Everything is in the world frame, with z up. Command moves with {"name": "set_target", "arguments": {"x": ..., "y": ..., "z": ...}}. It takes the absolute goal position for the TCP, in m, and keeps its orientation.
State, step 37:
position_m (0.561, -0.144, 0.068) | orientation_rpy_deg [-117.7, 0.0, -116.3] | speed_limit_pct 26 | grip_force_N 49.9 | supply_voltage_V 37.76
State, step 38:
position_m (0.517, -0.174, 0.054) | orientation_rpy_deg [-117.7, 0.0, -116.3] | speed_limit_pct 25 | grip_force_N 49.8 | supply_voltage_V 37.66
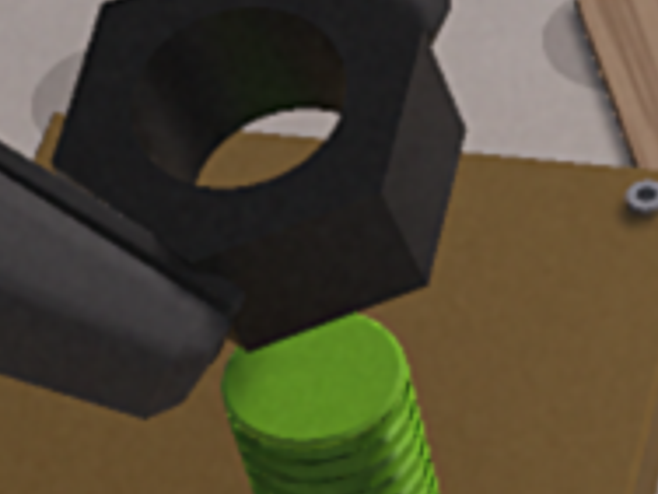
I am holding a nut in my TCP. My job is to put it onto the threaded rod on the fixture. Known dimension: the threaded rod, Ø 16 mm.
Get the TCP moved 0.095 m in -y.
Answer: {"name": "set_target", "arguments": {"x": 0.517, "y": -0.269, "z": 0.054}}
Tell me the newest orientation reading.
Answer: [-117.7, 0.0, -116.3]
